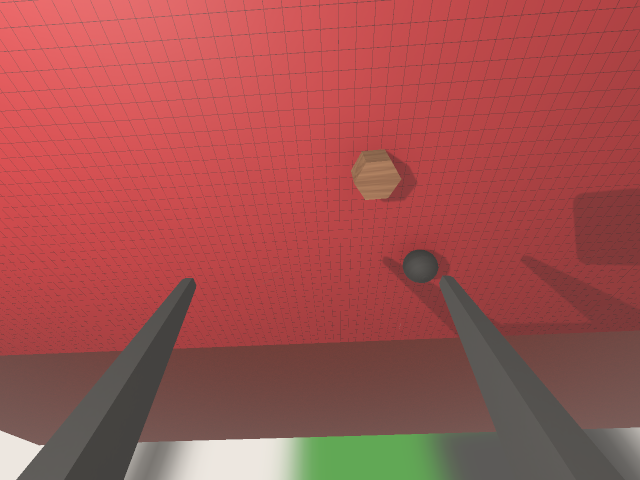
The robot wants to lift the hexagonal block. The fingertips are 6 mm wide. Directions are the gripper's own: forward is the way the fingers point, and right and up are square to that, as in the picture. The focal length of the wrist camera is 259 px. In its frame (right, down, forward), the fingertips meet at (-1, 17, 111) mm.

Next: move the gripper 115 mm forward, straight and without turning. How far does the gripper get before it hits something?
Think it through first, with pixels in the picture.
Path of the gripper's tip: (318, 280) to (317, 169)
Height above the table: 131 mm to 16 mm
After 109 mm, a finger hits the hexagonal block at (386, 175).
Answer: About 109 mm

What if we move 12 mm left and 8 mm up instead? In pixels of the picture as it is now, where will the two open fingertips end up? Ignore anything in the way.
(158, 269) and (415, 267)

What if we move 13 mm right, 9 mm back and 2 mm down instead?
(220, 301) and (479, 298)

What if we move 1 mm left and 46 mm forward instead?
(222, 220) and (407, 219)

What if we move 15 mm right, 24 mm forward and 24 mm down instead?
(250, 278) and (438, 276)
